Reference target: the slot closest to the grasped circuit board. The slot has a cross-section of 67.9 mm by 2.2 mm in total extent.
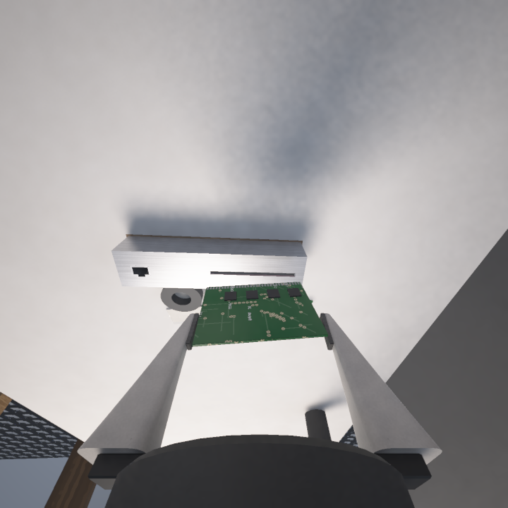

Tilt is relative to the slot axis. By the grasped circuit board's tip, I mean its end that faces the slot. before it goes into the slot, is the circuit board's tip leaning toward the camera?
no

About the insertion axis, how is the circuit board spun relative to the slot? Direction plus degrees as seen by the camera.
CCW 3°

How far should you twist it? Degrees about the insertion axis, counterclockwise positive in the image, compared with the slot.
-3

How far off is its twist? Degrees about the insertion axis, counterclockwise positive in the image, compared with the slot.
+3

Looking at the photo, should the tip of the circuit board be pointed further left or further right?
It should be pointed further right.

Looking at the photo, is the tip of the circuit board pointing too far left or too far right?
It's pointing too far left.

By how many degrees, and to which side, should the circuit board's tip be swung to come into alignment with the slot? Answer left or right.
3 degrees, right

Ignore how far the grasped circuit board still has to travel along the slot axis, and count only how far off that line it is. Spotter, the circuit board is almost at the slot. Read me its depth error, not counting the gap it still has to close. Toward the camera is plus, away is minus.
+4.3 mm

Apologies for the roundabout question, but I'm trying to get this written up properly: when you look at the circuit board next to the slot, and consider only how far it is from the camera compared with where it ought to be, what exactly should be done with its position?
Move it farther from the camera

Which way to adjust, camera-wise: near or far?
Far.
